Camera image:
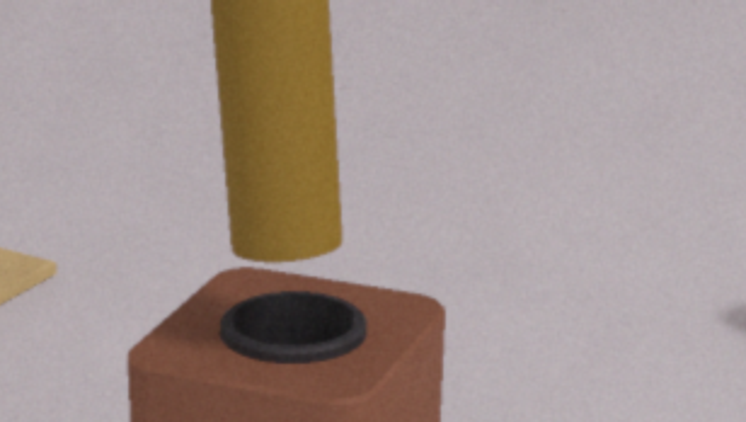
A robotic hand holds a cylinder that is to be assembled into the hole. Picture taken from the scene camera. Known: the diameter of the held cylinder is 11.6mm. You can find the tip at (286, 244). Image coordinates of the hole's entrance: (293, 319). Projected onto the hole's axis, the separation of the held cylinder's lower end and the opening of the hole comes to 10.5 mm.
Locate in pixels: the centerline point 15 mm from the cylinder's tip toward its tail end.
(276, 99)
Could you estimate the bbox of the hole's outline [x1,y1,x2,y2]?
[231, 294, 355, 345]
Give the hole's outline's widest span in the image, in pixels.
124
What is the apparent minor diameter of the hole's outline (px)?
52
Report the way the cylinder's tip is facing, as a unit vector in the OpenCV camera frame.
[0.10, 0.89, 0.45]
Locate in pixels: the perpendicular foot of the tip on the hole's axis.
(293, 227)
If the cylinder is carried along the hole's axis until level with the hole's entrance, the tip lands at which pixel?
(286, 338)
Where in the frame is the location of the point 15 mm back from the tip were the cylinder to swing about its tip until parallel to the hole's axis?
(286, 102)
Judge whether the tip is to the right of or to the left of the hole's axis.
left
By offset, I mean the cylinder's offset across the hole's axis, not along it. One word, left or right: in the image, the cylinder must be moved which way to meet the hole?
right
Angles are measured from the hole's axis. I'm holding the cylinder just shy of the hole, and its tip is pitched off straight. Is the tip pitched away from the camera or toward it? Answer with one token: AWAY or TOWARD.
TOWARD
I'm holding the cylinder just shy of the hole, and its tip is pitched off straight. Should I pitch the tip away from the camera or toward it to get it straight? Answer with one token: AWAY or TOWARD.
AWAY
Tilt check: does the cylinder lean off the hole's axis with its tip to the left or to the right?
right
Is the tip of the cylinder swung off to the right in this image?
Yes.
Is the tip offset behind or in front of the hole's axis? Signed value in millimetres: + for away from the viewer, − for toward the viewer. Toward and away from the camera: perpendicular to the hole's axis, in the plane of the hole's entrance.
-5
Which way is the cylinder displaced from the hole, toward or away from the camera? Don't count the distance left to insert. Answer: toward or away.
toward
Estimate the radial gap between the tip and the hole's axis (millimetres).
5
